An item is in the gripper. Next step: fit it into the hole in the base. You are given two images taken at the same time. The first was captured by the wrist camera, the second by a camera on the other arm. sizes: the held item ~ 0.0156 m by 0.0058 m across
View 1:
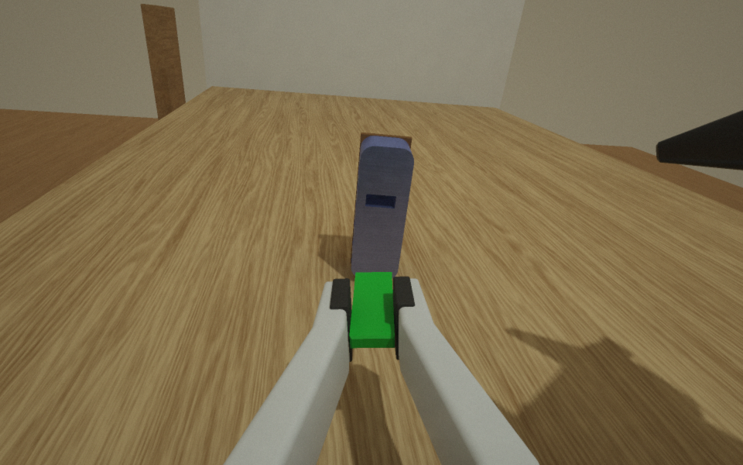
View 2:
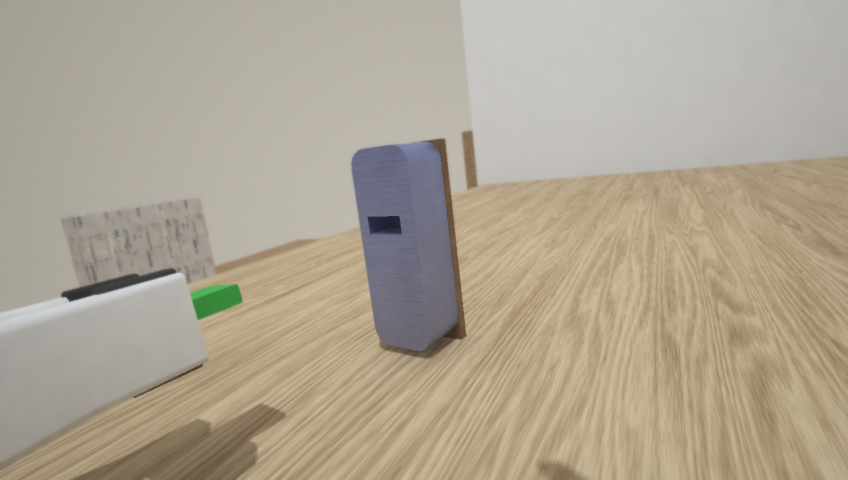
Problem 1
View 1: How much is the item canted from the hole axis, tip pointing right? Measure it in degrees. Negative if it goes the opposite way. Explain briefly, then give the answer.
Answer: Tip at [373, 276]
30 mm back along its center line: [372, 324]
If it were straight, that would be at [375, 322]
The difference has a component of 3.5 px left
At about 2.72 px/mm, that's 3.5 / 2.72 = 1.3 mm
Its rear end leans asin(1.3 / 30) = 2° that way, so its tip points right
Answer: 2
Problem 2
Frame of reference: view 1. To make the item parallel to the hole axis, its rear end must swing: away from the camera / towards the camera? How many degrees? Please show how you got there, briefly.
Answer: If it were straight, the item would be seen about 34° from end-on
It's seen about 36° from end-on
Its rear end leans 36 - 34 = 2° away from the camera, so its tip points towards the camera
Answer: 2 degrees towards
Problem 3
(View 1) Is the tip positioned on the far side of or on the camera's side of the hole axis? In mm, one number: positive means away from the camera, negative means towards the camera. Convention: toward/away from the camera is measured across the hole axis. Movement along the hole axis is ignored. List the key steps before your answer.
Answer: View 1: tip at [373, 276], hole at [380, 201]
View 2: tip at [228, 292], hole at [384, 225]
Let g be the gap along the axis, d the offset away from view 1's camera, and s the offset to the right in view 1
s ≈ -6.2 mm
In view 1 it looks 32.2 mm out along the axis: 0.39 g + 0.92 d + 0.03 s = 32.2
In view 2 it looks 51.3 mm out along the axis: 0.67 g + 0.04 d - 0.74 s = 51.3
Solving: g = 69.4 mm, d = 5.8 mm
Answer: 5.8
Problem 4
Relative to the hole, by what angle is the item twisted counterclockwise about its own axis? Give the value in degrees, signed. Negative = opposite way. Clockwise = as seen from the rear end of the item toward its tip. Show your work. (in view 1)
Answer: Across its tip, its midline runs from [357, 276] to [390, 276]
Matched to the hole, that would run from [357, 275] to [390, 278]
So it's rolled about 7° counterclockwise
Answer: 7
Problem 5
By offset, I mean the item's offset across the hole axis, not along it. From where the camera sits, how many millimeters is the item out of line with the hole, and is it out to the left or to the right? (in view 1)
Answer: 6.2 mm, to the left
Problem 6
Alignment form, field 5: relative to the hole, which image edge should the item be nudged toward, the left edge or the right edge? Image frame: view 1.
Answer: Right edge
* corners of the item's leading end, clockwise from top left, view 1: [357, 272], [390, 272], [390, 280], [357, 281]
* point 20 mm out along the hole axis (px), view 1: [382, 215]
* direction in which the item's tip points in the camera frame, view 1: [0.02, -0.48, 0.87]
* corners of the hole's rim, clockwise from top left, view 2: [367, 216], [399, 216], [401, 234], [370, 234]
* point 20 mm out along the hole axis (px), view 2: [350, 235]
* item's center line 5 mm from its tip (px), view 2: [213, 298]
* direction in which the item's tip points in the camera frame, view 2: [0.60, -0.25, 0.76]
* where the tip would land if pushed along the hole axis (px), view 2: [377, 241]
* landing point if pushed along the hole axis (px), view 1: [370, 211]
